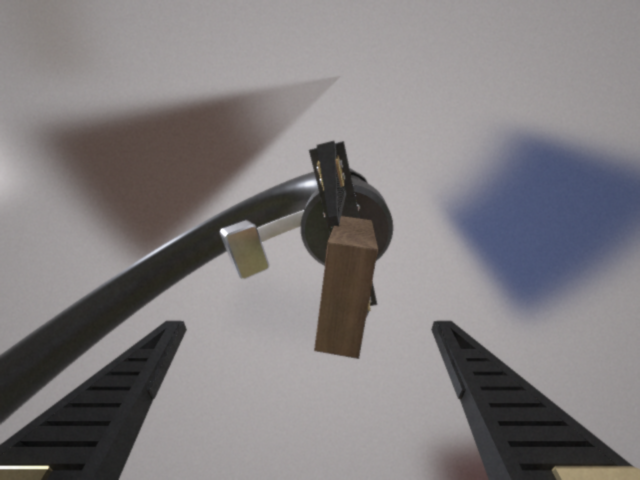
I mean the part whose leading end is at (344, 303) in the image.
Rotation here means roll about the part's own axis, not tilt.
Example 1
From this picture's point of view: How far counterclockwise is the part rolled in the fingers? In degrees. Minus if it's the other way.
-20
